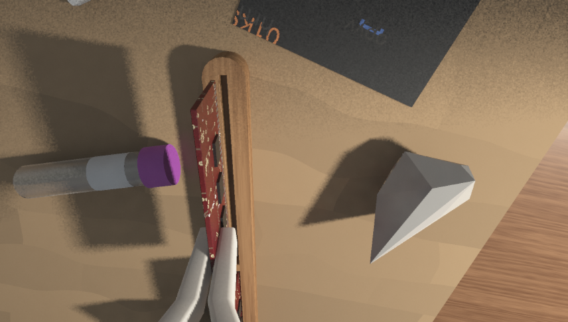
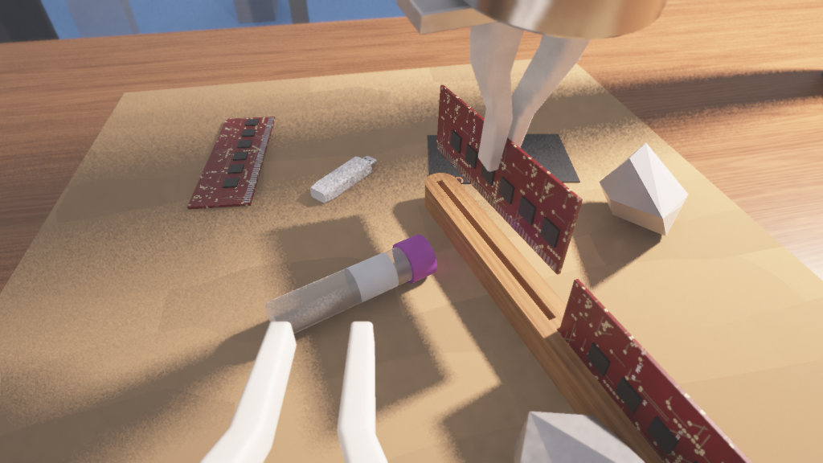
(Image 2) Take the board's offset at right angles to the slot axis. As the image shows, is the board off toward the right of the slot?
No
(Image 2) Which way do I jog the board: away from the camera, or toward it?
toward
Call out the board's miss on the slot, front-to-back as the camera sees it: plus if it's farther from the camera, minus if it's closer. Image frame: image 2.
+3.0 mm
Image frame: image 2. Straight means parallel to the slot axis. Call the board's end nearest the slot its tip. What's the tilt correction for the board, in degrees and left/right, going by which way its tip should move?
2° right
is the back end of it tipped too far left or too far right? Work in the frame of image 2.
right
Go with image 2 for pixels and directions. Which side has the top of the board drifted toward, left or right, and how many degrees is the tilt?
Right, 2°
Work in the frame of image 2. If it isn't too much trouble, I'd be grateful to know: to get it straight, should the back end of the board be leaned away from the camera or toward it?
Toward
